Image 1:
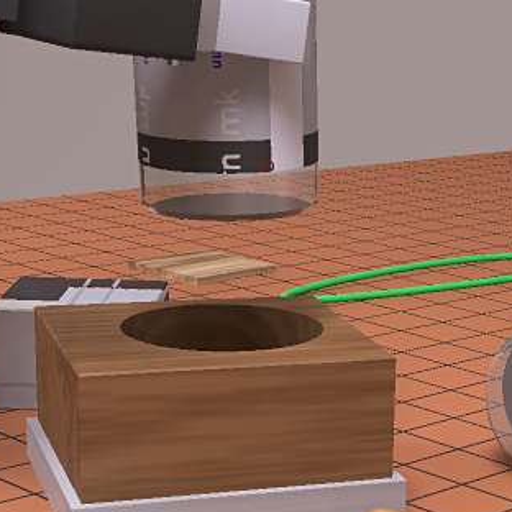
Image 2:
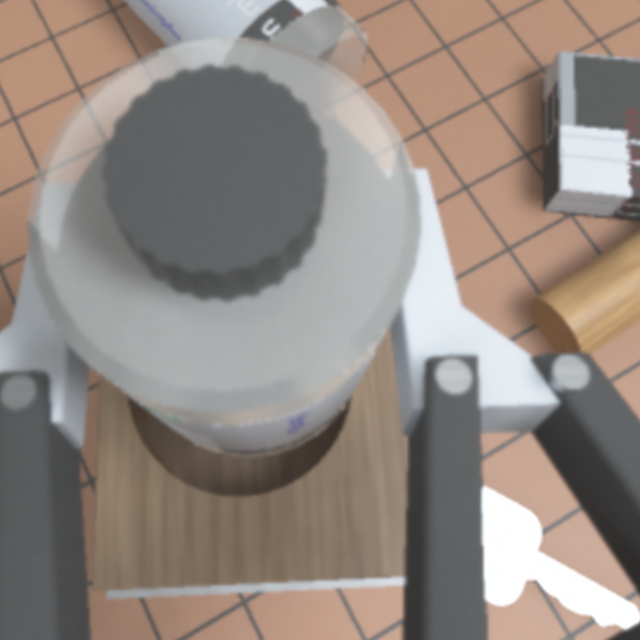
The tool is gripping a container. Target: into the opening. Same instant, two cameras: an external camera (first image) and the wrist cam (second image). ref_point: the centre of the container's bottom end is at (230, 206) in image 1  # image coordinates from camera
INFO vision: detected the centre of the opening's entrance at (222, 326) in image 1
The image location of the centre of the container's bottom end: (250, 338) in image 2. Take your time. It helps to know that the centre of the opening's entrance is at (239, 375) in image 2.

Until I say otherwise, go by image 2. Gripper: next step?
Shift the container 3.8 mm to the left. Then push it straight in.
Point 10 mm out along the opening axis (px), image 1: (222, 290)
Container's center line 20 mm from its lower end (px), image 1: (228, 130)
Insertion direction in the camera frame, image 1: [-0.05, 0.95, 0.30]
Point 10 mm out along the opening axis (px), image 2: (237, 367)
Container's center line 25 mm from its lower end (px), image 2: (244, 311)
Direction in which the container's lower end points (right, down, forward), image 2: [0.03, 0.38, 0.93]
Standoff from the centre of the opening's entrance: 33.4 mm
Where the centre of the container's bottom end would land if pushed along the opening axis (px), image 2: (255, 369)
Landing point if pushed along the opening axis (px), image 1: (230, 329)
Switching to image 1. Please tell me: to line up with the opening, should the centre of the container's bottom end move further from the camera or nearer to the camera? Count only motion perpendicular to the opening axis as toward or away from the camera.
Further
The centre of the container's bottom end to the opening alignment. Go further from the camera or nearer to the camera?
Further
